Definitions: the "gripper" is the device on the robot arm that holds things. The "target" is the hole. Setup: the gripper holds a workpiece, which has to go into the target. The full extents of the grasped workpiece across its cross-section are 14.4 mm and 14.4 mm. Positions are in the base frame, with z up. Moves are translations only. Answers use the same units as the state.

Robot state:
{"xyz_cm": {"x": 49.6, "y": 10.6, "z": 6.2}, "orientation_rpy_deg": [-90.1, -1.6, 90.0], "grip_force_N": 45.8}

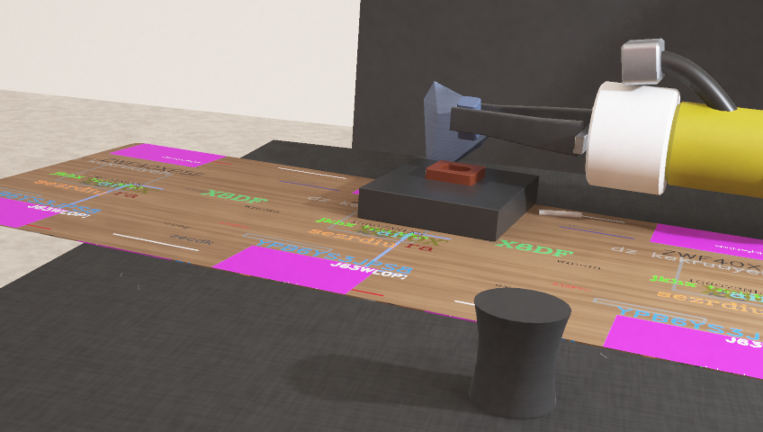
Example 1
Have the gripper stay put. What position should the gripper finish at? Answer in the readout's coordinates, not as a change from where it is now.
{"x": 49.6, "y": 10.6, "z": 6.2}
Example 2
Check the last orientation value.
[-90.1, -1.6, 90.0]
